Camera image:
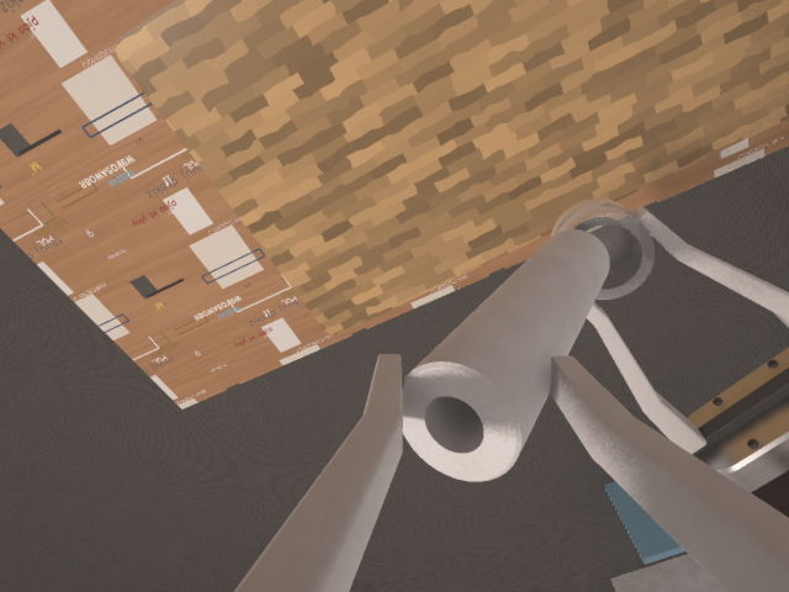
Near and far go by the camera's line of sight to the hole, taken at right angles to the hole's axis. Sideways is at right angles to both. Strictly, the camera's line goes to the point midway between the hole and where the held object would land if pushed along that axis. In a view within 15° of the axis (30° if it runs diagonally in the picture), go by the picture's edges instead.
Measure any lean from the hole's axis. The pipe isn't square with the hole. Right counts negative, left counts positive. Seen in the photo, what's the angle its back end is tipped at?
14.6°
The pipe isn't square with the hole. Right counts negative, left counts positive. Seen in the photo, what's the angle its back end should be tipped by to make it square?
-14.6°
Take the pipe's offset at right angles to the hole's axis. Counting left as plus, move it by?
-13 mm
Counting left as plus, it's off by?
13 mm
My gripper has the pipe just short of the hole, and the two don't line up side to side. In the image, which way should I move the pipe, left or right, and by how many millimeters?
Right, 13 mm
